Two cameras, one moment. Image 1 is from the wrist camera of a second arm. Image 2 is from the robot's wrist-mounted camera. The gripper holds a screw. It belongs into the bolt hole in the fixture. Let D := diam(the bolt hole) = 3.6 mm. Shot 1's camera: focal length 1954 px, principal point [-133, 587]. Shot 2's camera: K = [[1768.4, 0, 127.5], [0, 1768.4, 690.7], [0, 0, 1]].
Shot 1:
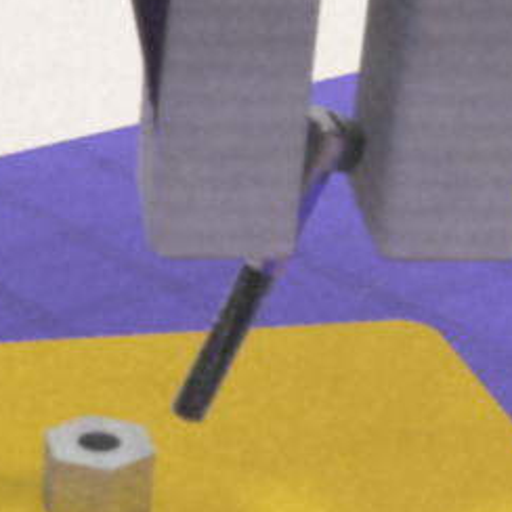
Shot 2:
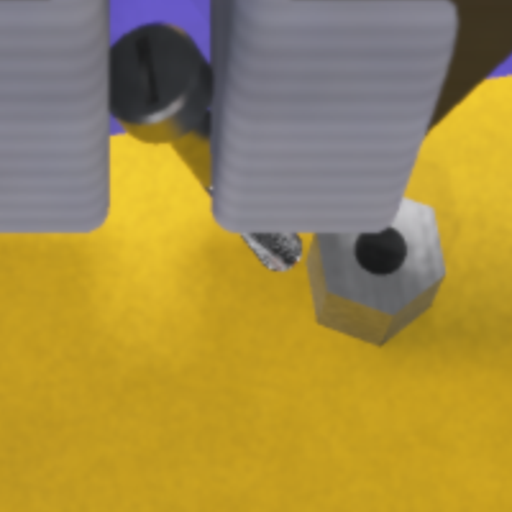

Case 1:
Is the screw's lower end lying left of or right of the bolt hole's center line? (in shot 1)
right

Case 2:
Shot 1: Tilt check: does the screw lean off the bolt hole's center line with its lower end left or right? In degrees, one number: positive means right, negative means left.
-20.7

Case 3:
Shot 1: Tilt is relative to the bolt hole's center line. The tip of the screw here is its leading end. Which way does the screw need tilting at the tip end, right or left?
Right

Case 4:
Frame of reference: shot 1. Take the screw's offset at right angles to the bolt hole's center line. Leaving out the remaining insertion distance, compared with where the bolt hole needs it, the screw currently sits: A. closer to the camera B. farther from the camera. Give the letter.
B

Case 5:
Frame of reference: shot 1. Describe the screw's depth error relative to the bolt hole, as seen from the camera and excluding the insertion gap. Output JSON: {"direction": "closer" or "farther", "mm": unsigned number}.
{"direction": "farther", "mm": 1.6}
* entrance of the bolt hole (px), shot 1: [99, 441]
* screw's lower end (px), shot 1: [185, 413]
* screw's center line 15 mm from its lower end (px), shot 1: [269, 250]
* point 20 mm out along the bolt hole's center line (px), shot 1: [112, 206]
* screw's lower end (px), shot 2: [281, 251]
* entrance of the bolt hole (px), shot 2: [380, 249]
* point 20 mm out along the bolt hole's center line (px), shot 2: [430, 111]
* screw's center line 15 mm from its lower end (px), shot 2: [211, 156]
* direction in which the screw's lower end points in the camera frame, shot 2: [0.35, 0.14, 0.92]
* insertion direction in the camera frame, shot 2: [0.00, 0.14, 0.99]
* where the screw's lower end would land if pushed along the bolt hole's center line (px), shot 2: [279, 263]
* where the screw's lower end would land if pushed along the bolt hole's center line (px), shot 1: [183, 437]
